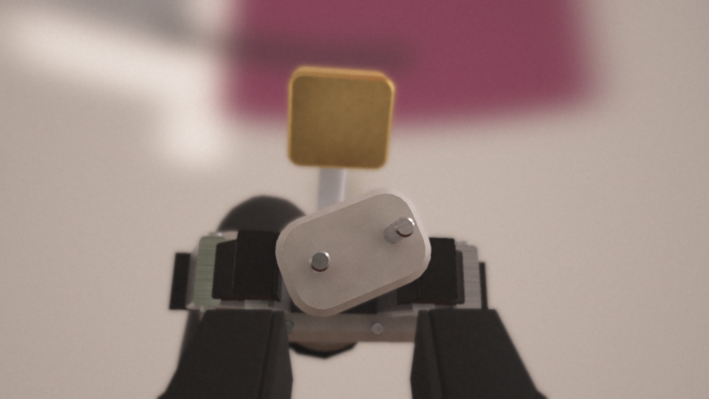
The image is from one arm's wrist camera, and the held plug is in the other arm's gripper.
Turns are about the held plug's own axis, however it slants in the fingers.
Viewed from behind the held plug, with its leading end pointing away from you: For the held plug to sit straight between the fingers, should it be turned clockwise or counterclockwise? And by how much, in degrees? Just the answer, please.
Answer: counterclockwise, 24 degrees

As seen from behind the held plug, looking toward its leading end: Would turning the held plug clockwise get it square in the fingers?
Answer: no

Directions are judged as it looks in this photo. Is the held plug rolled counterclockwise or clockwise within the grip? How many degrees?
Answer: counterclockwise, 24 degrees

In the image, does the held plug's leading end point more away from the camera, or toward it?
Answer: toward

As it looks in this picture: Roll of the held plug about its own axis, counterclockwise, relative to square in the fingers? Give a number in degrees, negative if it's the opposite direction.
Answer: +24
